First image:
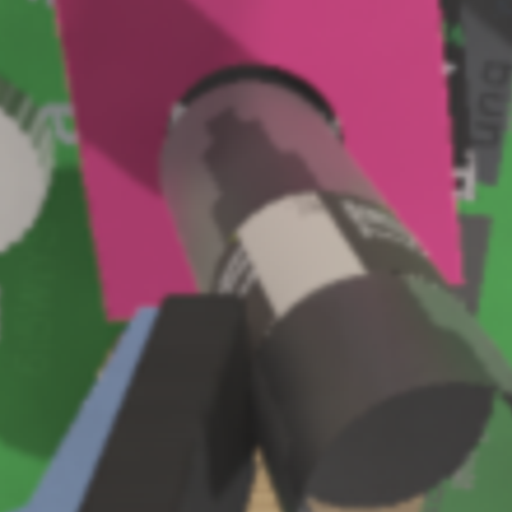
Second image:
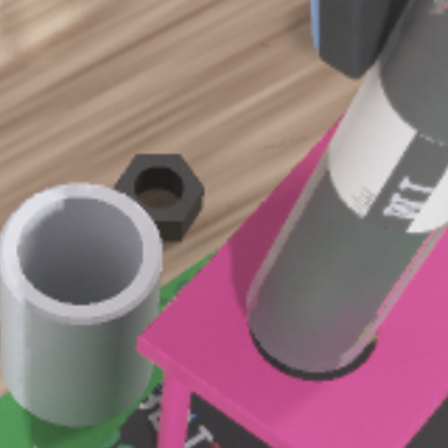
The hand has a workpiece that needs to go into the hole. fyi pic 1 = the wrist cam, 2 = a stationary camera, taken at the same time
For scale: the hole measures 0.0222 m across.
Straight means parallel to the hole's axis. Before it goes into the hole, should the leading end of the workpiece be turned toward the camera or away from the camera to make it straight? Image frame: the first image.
toward
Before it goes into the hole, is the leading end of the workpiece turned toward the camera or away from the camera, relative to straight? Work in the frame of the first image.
away
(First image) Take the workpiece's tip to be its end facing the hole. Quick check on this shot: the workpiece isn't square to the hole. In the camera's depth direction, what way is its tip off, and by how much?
Away from the camera, 5°
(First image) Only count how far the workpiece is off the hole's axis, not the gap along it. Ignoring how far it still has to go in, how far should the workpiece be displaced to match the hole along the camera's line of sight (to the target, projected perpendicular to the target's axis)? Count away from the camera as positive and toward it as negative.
-1 mm
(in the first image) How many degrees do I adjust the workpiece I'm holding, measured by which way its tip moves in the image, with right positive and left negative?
9°
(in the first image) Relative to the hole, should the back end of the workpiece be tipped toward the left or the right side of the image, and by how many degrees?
Toward the left side, 9 degrees
